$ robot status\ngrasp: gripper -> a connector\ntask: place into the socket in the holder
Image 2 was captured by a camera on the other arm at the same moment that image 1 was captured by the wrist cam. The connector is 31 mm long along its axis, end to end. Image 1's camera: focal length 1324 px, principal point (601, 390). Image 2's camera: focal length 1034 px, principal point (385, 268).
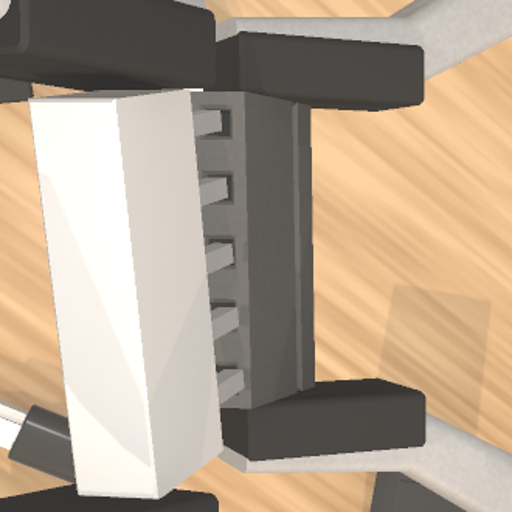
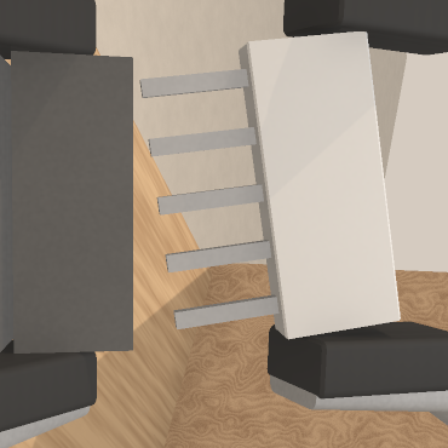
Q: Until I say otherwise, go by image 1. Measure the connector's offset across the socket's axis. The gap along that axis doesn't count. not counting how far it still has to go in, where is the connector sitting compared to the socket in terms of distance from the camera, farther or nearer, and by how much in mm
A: nearer, 2.1 mm
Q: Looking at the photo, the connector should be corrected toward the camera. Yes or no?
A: No
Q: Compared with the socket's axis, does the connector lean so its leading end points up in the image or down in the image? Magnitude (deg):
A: up, 8°
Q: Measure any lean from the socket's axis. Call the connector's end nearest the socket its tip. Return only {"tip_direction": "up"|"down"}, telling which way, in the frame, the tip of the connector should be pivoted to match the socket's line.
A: {"tip_direction": "down"}
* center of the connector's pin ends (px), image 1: (223, 252)
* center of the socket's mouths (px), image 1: (219, 252)
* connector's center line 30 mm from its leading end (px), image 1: (100, 305)
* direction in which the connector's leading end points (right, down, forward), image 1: [0.14, -0.28, 0.95]
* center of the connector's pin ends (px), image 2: (158, 206)
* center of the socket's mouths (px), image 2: (131, 204)
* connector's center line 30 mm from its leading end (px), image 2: (368, 178)
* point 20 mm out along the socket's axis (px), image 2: (274, 206)
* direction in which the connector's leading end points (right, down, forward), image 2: [-0.96, 0.15, -0.25]
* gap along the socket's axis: 3.5 mm
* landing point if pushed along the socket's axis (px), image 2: (132, 205)
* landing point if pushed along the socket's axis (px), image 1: (235, 252)
